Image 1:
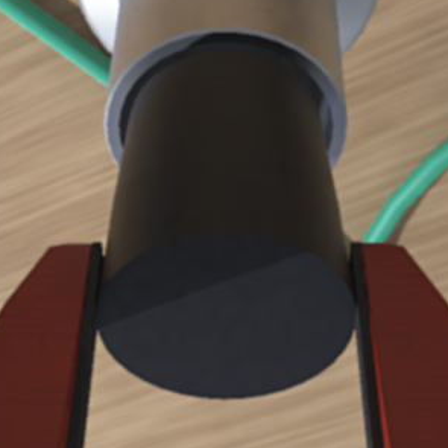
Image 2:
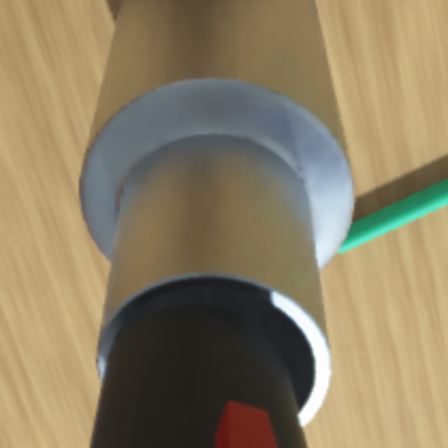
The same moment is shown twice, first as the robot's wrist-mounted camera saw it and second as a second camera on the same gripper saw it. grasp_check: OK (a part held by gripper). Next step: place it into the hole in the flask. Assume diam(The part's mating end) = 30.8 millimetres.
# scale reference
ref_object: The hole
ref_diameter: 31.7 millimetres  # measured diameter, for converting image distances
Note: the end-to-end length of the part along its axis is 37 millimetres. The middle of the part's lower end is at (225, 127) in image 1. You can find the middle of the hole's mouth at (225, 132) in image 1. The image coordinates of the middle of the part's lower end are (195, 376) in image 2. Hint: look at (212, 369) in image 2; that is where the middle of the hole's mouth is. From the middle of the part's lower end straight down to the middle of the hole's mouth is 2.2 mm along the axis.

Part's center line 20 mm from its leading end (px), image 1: (225, 227)
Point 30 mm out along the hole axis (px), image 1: (224, 277)
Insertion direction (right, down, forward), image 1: [0.01, -0.71, 0.71]
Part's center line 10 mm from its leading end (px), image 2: (197, 432)
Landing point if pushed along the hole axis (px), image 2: (196, 365)
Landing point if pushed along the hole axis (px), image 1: (225, 118)

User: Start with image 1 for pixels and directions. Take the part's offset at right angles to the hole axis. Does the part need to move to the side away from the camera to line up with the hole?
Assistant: Yes

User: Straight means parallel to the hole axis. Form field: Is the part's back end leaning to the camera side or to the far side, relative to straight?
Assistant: The back end leans 3° to the far side.

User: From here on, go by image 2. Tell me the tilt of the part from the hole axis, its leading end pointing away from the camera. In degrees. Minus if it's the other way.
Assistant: 0

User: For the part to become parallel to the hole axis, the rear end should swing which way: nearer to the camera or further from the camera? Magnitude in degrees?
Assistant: 0°
